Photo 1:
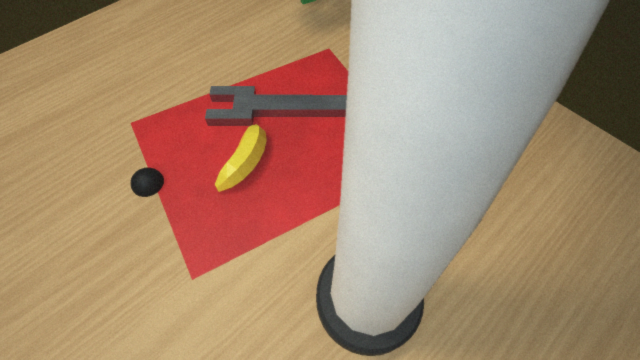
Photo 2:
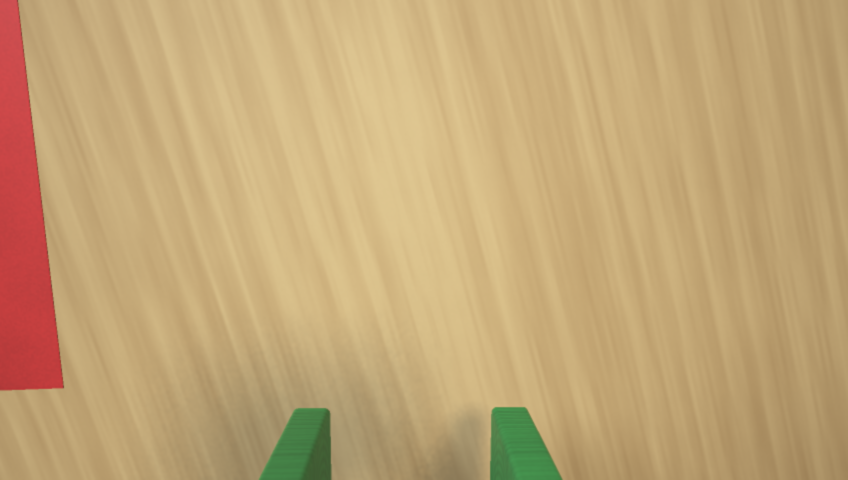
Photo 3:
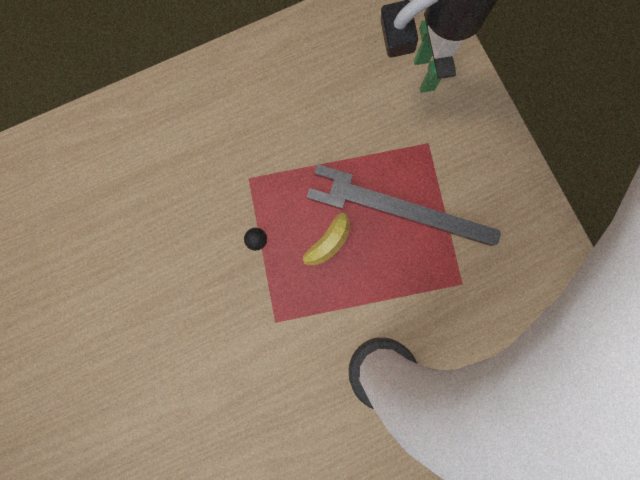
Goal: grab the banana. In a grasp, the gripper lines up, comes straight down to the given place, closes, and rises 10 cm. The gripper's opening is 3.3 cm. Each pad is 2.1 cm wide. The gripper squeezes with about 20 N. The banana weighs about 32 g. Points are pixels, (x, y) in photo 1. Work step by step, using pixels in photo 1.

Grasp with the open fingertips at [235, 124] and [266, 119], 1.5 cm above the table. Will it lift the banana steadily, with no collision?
Way in: clear.
The fingers overlap it by 0.5 cm from their tips.
They meet a corner or a slope.
That's too steep for friction to hold.
Answer: No
